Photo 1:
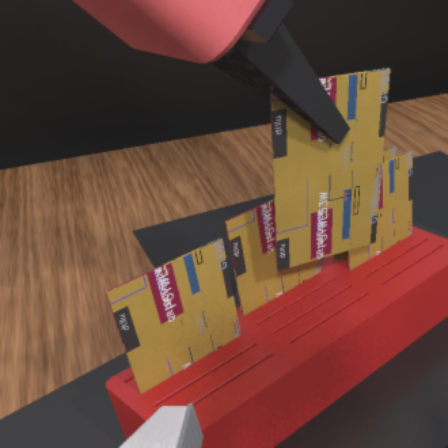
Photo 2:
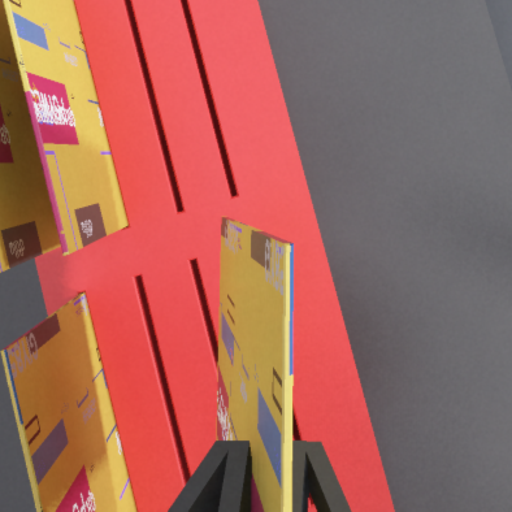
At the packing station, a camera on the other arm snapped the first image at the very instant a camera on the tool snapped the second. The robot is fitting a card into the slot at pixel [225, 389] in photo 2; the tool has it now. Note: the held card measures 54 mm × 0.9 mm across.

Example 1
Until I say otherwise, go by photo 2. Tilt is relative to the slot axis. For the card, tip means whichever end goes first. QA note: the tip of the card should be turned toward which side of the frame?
Right
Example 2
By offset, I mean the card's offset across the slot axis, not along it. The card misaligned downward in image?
No
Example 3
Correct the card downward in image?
Yes
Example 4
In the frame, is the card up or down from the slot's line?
It's up from the line in the frame.
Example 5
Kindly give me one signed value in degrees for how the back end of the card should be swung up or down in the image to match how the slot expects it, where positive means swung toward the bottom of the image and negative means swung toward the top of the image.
+2°
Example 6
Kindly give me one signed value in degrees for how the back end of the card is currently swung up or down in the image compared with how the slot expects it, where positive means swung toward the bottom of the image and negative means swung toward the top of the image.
-2°
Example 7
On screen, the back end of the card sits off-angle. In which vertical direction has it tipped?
Up
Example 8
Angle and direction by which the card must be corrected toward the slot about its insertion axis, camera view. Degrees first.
16° counterclockwise
